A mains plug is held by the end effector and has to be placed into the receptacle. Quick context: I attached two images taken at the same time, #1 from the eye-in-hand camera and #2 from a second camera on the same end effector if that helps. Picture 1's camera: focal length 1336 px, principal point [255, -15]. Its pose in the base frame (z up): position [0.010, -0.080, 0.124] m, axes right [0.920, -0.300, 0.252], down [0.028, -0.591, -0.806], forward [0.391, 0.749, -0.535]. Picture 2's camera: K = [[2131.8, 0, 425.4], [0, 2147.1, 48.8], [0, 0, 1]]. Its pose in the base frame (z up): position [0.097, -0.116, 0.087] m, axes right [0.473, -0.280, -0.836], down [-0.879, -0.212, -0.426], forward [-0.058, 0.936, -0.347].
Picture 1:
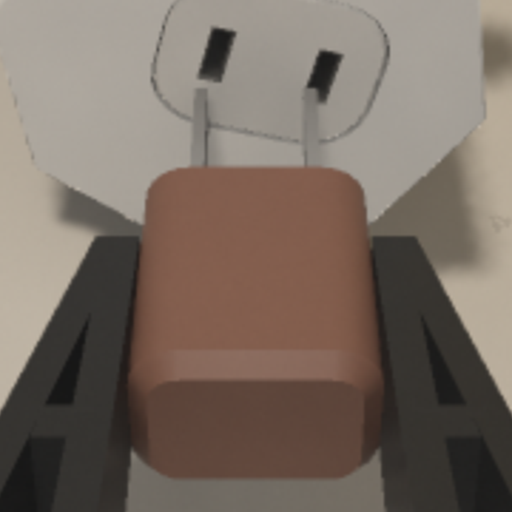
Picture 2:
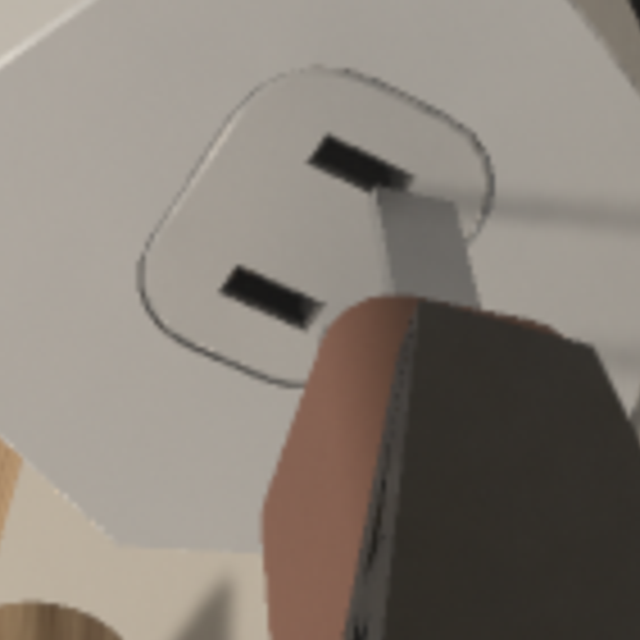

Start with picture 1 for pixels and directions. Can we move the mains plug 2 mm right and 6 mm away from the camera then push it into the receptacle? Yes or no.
No. That move goes the wrong way. Roll the mains plug 15° clockwise, as seen from its tail end. Shift the mains plug 2 mm right and 6 mm towards the camera. Then push it straight in.
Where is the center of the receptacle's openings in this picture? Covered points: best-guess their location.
[269, 66]
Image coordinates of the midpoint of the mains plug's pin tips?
[255, 106]
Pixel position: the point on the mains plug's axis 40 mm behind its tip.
[255, 375]
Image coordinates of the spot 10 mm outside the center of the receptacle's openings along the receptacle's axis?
[270, 121]
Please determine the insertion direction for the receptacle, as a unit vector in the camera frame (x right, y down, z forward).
[0.00, -0.55, 0.83]
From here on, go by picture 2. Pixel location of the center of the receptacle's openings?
[316, 235]
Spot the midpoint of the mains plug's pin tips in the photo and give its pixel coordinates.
[385, 270]
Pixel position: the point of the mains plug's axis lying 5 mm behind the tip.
[392, 309]
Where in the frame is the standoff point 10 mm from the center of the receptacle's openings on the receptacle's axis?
[327, 314]
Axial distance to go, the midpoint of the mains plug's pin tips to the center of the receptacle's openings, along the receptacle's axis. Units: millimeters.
0 mm
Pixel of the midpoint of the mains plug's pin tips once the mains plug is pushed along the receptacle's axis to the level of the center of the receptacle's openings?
[385, 268]
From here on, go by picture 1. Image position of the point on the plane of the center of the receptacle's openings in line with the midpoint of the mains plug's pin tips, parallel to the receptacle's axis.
[255, 105]
